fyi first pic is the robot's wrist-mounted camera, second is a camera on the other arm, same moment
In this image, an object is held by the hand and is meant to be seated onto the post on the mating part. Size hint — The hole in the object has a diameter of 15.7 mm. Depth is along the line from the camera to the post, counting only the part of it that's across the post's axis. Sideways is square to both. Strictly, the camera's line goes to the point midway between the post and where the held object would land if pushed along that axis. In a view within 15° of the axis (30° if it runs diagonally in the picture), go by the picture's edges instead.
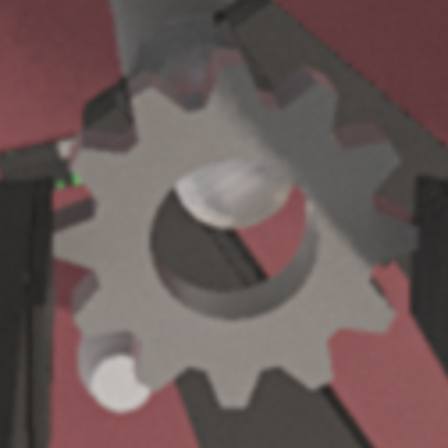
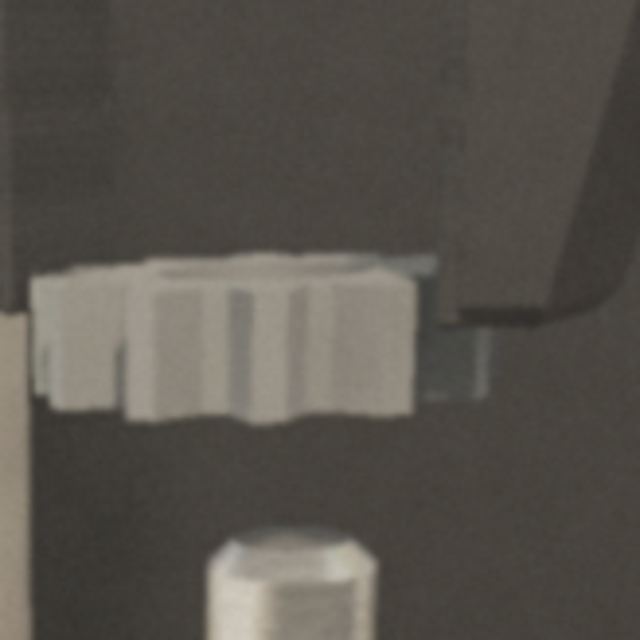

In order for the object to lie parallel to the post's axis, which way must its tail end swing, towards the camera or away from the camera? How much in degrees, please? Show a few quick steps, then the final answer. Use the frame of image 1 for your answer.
Leading end at (225, 217)
10 mm back along its center line: (235, 247)
If it were straight, that would be at (235, 247)
The difference has a component of 0.0 px away from the camera
At about 10.3 px/mm, that's 0.0 / 10.3 = 0.0 mm
Its tail end leans asin(0.0 / 10) = 0° that way
So: 0 degrees
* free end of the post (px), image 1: (236, 176)
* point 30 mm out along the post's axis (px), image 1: (269, 263)
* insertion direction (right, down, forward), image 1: [0.08, -0.26, 0.96]
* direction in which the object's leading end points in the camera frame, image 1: [0.07, -0.26, 0.96]
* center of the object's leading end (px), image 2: (261, 386)
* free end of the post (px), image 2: (292, 538)
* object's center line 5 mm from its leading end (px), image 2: (262, 317)
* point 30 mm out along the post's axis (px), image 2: (299, 117)
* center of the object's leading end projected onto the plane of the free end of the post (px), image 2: (260, 538)
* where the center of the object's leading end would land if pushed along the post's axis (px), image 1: (215, 186)
